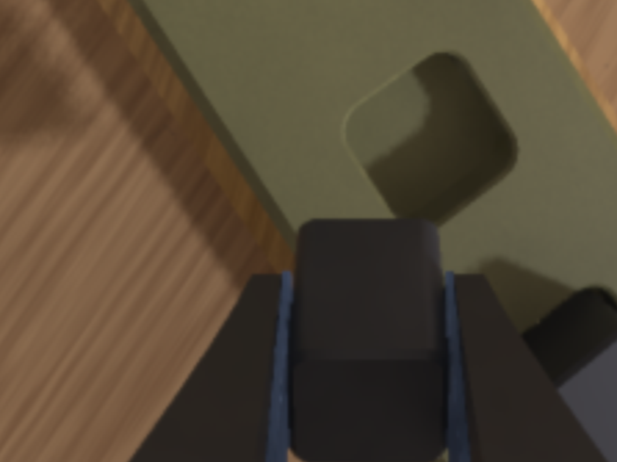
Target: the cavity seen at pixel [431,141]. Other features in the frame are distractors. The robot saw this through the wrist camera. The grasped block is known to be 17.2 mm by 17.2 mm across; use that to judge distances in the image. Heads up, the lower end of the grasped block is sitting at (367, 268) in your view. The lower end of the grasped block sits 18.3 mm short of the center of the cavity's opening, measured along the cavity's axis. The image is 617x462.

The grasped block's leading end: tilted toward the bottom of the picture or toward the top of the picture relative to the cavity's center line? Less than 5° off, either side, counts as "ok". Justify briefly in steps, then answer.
Leading end at (367, 268)
20 mm back along its center line: (367, 410)
If it were straight, that would be at (406, 328)
The difference has a component of 89.3 px toward the bottom of the picture
At about 9.73 px/mm, that's 89.3 / 9.73 = 9.2 mm
Its tail end leans asin(9.2 / 20) = 27° that way, so its leading end points toward the top of the picture
So: Up
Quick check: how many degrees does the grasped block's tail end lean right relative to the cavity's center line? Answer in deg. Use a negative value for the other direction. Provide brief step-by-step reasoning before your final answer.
Leading end at (367, 268)
20 mm back along its center line: (367, 410)
If it were straight, that would be at (406, 328)
The difference has a component of 33.1 px left
At about 9.22 px/mm, that's 33.1 / 9.22 = 3.6 mm
Its tail end leans asin(3.6 / 20) = 10° that way, so its leading end points right
So: -10
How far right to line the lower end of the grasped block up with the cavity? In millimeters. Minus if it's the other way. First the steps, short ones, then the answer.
Leading end at (367, 268), cavity at (431, 141)
Gap along the axis ≈ 18.3 mm
Pushed straight in, it lands at (341, 226)
Its miss has a component of 90.0 px left
Scale that way ≈ 6.95 px/mm
Offset = 90.0 / 6.95 = 12.9 mm
So: 12.9
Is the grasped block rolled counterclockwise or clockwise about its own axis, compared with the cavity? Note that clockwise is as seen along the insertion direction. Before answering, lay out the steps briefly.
Across its leading end, its midline runs from (304, 268) to (431, 268)
Matched to the cavity, that would run from (313, 292) to (423, 243)
So it's rolled about 30° clockwise
So: Clockwise
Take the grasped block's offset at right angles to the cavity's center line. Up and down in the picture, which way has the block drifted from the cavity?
Down
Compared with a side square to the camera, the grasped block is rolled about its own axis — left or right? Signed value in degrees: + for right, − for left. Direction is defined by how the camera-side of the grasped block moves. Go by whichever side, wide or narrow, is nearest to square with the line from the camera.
0
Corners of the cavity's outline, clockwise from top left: (334, 124), (450, 41), (524, 157), (411, 242)
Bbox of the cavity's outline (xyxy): [334, 41, 524, 242]
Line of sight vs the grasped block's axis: 45°
